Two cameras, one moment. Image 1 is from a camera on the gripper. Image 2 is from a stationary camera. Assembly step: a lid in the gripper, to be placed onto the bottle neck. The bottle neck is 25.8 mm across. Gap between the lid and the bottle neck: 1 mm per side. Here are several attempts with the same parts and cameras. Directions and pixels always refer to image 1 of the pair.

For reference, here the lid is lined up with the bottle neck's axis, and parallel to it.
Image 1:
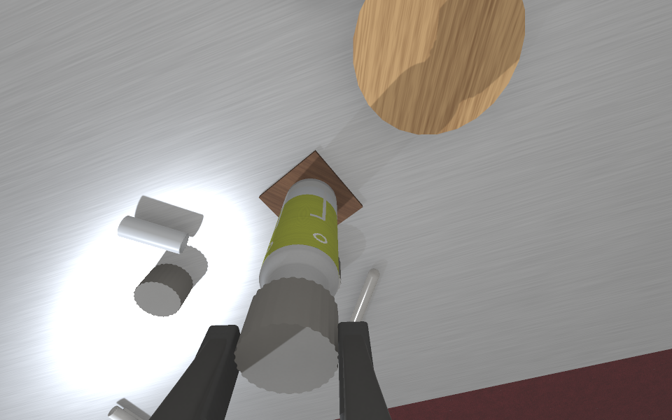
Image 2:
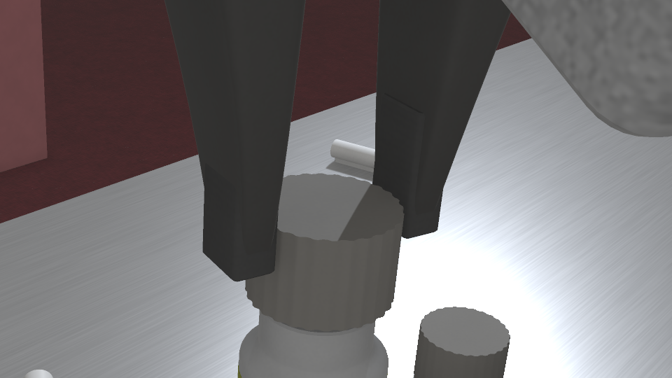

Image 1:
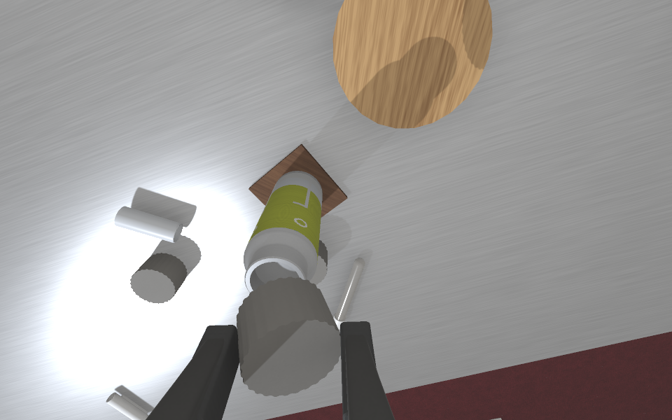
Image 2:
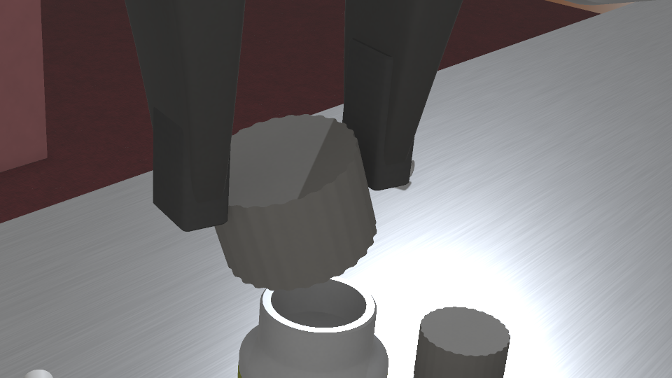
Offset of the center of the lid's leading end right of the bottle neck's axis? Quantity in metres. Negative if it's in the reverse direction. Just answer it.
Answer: +0.0053

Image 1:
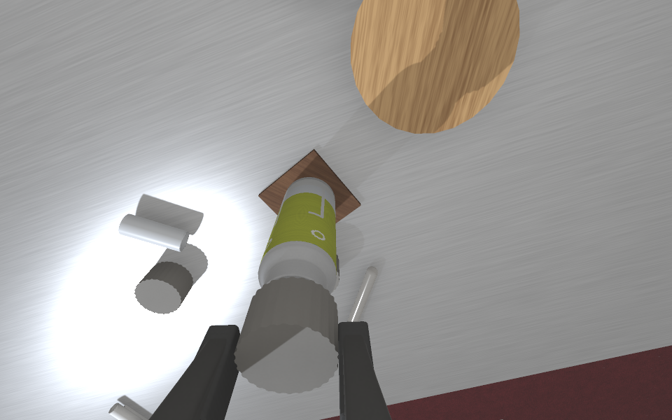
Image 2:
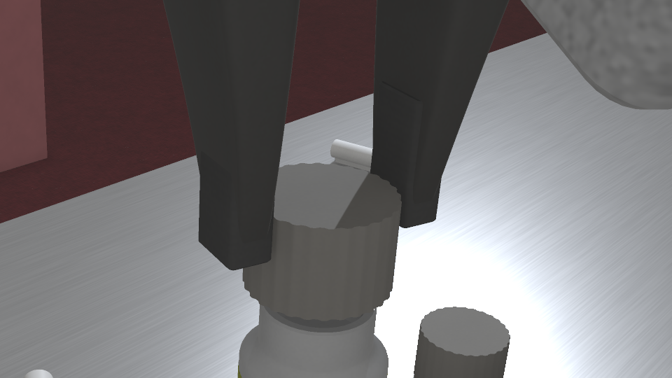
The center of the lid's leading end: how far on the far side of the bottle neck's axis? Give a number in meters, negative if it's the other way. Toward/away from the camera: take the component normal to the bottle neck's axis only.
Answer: -0.0003
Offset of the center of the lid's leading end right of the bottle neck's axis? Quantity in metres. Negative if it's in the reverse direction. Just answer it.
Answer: +0.0008

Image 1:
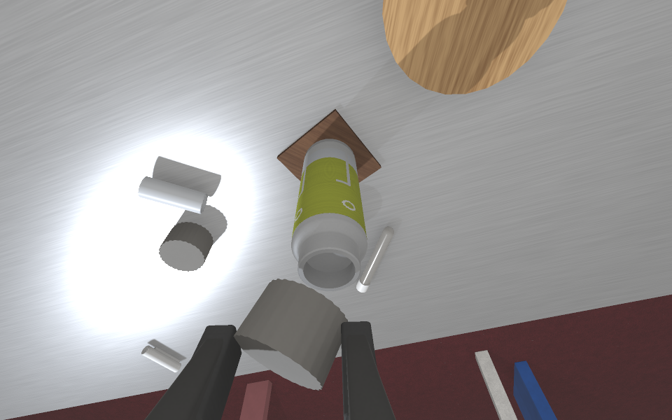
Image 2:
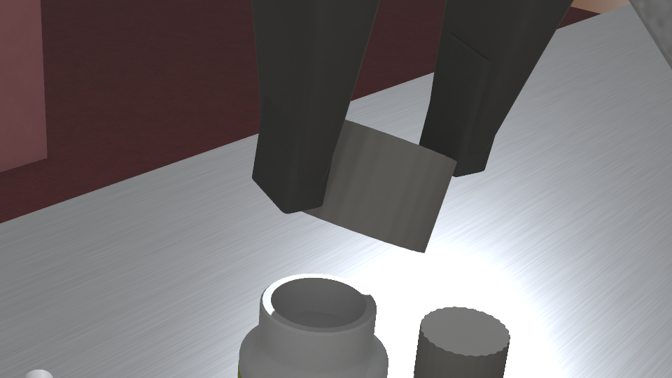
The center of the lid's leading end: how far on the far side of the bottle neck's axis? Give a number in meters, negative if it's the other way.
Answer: +0.0010
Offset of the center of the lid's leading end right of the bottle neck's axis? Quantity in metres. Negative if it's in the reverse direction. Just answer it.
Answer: -0.0079

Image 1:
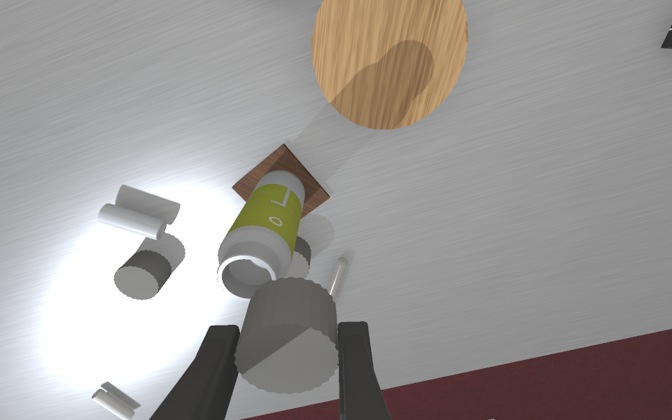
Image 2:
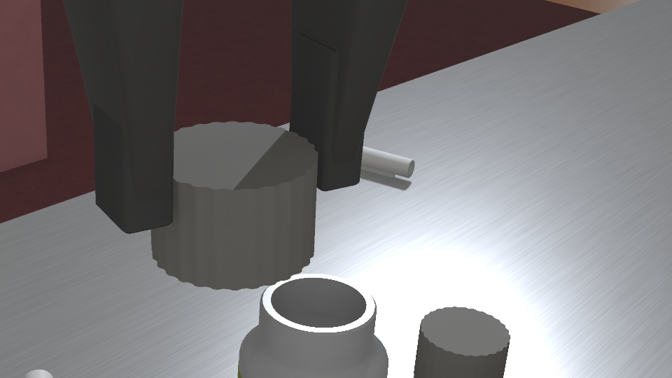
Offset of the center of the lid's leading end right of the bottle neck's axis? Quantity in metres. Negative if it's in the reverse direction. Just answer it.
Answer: +0.0207

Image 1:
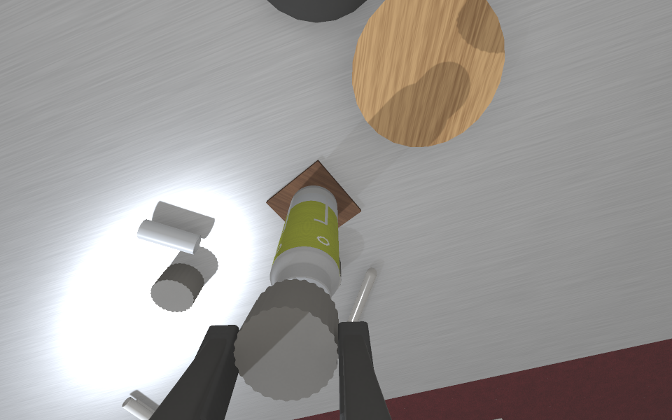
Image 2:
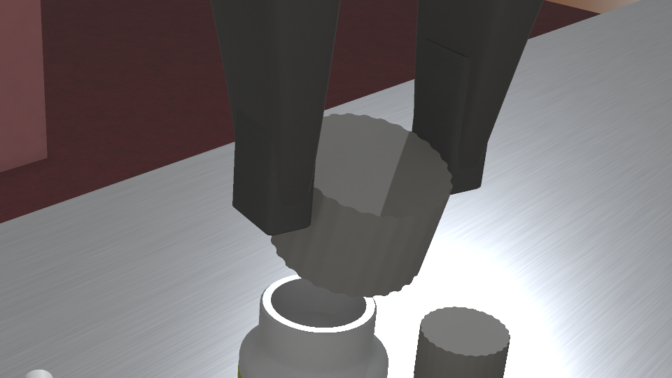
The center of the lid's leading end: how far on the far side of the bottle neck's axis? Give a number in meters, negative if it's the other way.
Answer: -0.0072
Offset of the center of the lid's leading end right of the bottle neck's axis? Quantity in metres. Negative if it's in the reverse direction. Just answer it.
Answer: -0.0017
